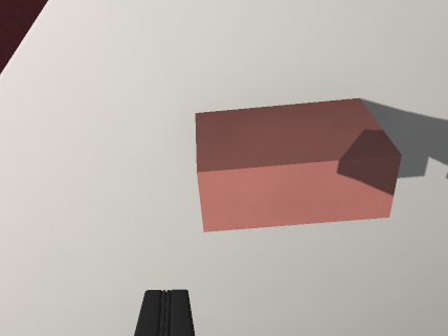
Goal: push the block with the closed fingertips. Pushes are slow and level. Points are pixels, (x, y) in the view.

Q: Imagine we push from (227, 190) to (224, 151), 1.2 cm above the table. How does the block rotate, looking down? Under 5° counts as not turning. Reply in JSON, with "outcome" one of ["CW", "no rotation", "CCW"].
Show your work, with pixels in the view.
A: In the view, it goes mostly up.
The center of mass is at (285, 161). Projected to the push's height, it's at (279, 142).
The push's line passes left of the center of mass.
Pushing up, left of the center of mass, turns it clockwise.
Answer: {"outcome": "CW"}
